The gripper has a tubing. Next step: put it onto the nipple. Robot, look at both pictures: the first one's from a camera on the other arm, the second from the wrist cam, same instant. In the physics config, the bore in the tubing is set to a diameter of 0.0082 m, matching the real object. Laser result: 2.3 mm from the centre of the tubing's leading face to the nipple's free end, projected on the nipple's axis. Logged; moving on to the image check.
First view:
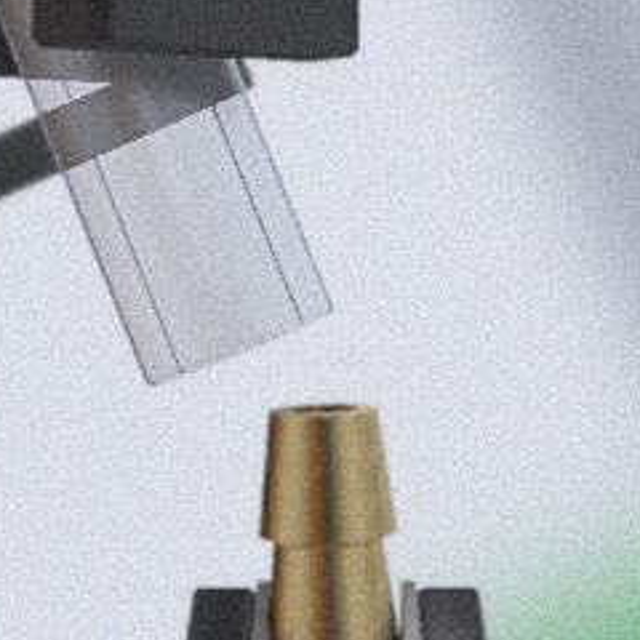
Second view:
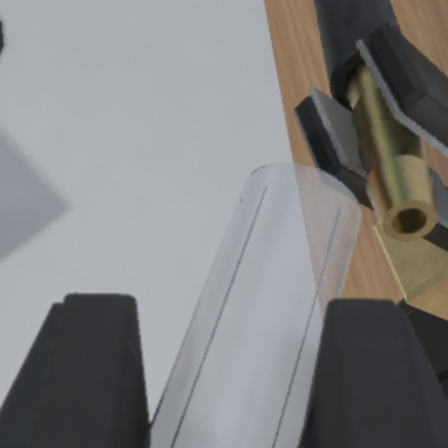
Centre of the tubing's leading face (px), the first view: (243, 350)
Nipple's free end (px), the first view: (323, 408)
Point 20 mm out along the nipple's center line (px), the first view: (308, 45)
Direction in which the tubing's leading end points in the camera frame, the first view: [0.38, 0.92, -0.09]
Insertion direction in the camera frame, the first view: [0.04, 1.00, 0.00]
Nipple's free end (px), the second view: (409, 221)
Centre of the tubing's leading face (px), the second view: (301, 204)
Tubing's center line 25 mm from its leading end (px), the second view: (227, 433)
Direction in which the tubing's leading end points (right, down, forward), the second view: [0.27, -0.83, 0.49]
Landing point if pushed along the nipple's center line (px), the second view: (299, 190)
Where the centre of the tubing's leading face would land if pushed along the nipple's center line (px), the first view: (244, 387)

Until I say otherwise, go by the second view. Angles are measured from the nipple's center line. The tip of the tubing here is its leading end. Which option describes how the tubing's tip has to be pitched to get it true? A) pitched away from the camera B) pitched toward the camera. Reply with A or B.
A

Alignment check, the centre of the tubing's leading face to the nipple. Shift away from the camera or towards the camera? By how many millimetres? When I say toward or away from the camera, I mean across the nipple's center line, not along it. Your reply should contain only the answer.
Away, 7.5 mm

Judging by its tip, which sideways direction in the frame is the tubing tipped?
Right

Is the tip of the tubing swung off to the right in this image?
Yes.

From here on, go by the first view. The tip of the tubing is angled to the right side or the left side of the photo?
It is angled to the right side.

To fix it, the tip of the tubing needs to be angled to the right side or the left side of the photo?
It needs to be angled to the left side.
